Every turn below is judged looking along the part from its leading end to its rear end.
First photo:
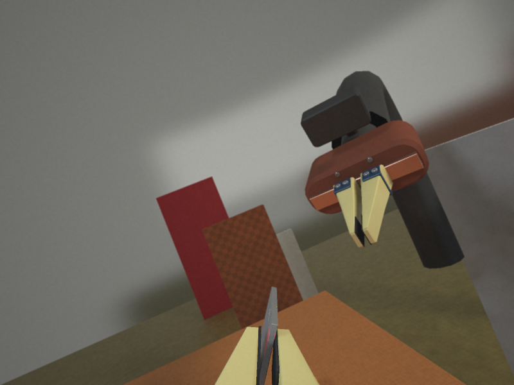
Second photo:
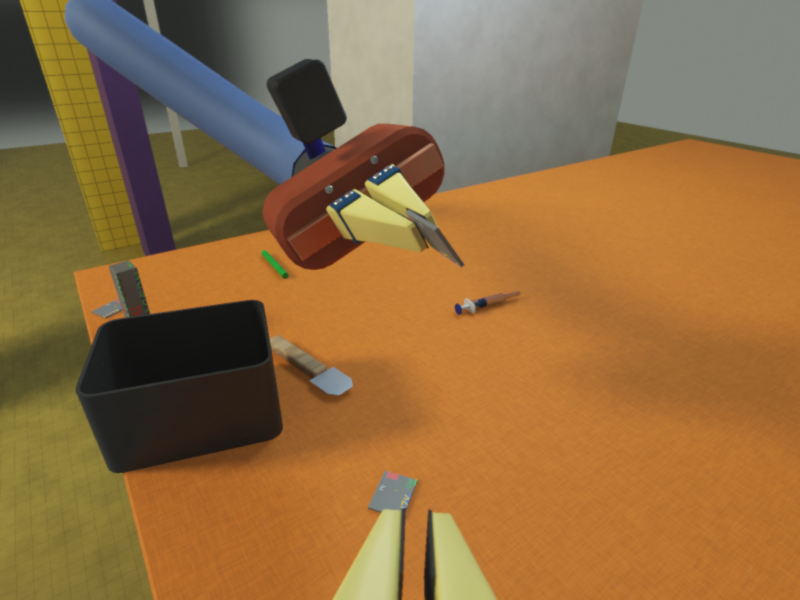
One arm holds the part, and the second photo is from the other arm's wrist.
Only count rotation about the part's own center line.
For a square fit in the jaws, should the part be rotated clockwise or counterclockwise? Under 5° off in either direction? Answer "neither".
Clockwise
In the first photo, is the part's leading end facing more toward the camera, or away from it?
Away
